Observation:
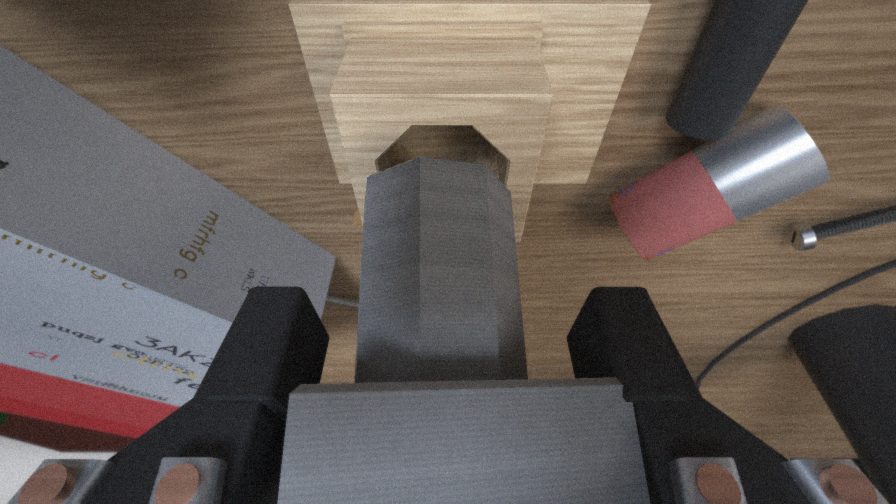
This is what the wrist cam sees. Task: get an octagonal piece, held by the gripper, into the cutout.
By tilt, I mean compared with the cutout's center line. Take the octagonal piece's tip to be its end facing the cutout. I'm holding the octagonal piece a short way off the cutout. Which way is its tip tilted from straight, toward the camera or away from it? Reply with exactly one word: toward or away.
toward
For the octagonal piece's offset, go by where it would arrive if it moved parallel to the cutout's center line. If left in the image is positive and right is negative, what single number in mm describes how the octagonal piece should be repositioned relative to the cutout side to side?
-2 mm
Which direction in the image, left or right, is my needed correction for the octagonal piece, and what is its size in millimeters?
Right, 2 mm
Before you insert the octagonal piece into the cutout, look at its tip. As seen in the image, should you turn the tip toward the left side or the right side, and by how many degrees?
The right side, 2 degrees
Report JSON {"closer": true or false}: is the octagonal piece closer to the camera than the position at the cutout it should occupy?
{"closer": true}
